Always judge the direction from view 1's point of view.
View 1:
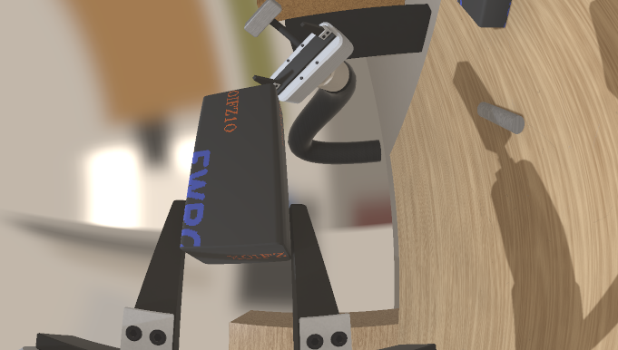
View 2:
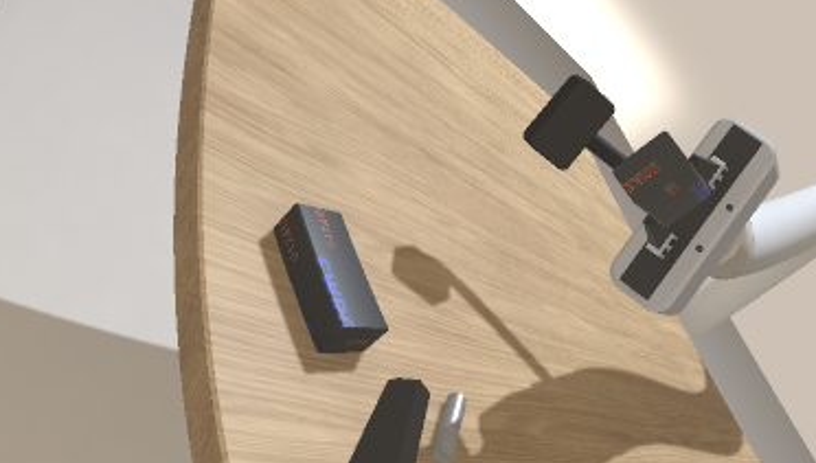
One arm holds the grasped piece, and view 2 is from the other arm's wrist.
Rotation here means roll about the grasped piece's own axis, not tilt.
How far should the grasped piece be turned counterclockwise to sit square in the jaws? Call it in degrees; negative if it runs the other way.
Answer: -17

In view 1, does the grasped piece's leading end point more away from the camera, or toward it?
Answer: away
